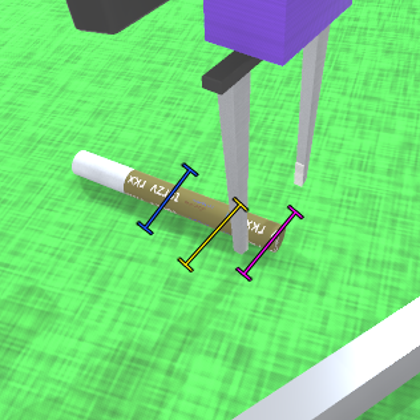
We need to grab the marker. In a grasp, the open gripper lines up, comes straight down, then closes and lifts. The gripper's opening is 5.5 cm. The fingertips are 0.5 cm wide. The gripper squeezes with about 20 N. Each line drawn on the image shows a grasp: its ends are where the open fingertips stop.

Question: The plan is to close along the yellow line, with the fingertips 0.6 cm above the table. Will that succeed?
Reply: Yes
